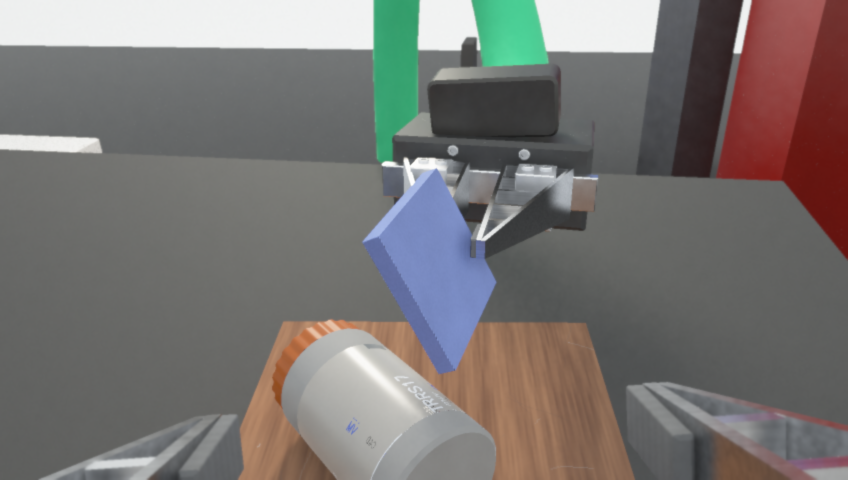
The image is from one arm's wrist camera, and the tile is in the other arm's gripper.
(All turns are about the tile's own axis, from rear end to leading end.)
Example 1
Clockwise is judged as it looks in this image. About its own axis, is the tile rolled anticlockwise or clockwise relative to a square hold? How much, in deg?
Anticlockwise, 27 degrees
